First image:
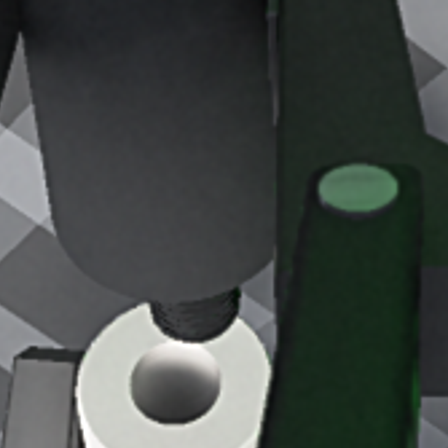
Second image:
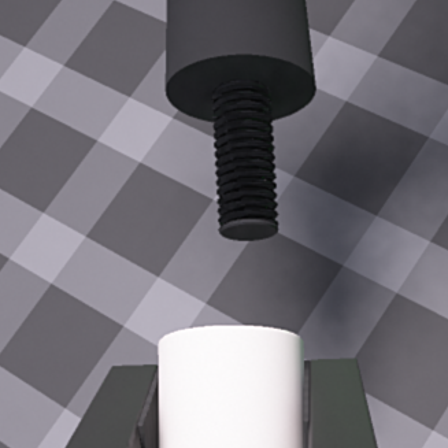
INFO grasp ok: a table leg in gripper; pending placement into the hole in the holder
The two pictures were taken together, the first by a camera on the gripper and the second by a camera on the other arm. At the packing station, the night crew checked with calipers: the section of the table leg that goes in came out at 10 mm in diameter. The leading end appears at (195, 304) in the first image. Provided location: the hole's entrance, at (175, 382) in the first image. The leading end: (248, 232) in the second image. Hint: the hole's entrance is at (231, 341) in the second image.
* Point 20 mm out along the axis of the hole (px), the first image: (166, 294)
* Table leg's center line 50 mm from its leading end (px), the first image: (150, 22)
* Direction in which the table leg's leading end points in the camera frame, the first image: [0.02, 0.63, 0.78]
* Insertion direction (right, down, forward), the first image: [-0.01, 0.65, 0.76]
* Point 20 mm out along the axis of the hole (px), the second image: (229, 220)
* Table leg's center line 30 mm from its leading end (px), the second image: (239, 55)
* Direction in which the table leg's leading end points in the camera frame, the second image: [0.06, 0.99, -0.09]
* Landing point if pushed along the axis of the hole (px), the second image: (251, 341)
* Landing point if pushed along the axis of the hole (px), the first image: (202, 382)
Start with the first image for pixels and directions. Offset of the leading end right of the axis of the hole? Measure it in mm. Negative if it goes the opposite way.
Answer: 3.1
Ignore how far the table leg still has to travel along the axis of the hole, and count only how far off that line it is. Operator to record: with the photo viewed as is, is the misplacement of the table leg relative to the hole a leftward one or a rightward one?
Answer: Rightward
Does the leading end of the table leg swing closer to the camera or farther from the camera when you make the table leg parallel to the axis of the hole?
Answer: Closer
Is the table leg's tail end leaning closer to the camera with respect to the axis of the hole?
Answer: Yes
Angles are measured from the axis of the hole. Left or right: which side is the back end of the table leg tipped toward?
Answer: Left
